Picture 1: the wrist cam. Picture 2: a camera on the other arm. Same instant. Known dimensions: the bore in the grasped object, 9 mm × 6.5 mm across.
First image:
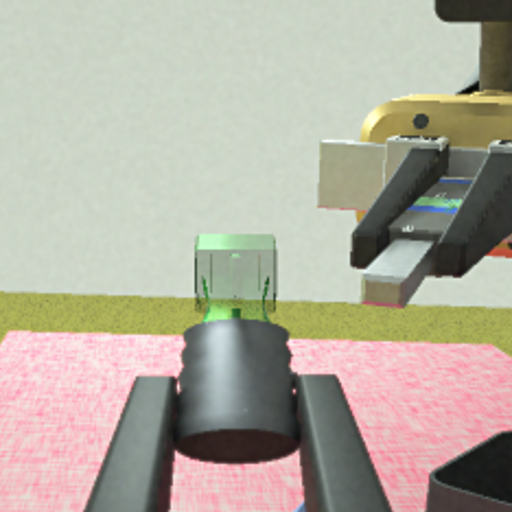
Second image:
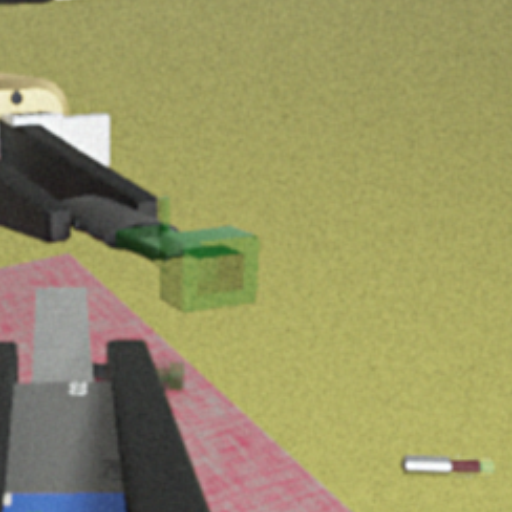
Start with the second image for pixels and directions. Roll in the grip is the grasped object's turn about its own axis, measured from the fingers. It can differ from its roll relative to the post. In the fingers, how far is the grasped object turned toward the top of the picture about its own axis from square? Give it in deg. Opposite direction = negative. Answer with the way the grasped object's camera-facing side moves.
0
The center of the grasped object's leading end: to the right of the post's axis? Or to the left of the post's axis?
right
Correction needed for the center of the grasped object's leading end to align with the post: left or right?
left
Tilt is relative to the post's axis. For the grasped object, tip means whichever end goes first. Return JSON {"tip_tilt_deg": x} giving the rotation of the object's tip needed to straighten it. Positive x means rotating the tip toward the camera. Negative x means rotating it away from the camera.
{"tip_tilt_deg": -2}
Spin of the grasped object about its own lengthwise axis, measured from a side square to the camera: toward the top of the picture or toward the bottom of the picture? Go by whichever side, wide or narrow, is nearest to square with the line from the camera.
down
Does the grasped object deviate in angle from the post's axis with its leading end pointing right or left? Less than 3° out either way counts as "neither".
right
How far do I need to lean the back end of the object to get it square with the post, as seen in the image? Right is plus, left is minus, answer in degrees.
20°
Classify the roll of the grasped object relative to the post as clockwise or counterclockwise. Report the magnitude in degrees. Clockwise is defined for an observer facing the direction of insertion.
0°
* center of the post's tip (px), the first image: (382, 292)
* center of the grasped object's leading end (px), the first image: (235, 265)
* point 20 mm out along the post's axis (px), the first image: (359, 320)
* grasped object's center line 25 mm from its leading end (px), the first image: (236, 316)
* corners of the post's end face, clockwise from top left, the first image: (365, 280), (400, 283), (398, 304), (364, 300)
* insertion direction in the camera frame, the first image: [0.32, -0.36, 0.88]
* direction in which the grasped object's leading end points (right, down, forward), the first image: [-0.01, -0.49, 0.87]
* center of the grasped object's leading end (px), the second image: (221, 274)
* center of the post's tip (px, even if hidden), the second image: (61, 301)
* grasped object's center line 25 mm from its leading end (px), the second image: (158, 244)
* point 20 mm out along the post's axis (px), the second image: (60, 259)
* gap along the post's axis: 3.1 mm
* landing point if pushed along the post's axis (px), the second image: (224, 281)
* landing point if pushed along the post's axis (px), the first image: (240, 262)
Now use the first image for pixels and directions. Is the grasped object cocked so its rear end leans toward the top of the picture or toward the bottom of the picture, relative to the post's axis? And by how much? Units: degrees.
7° down
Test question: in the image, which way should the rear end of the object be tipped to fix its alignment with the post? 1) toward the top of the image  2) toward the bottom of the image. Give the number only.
1
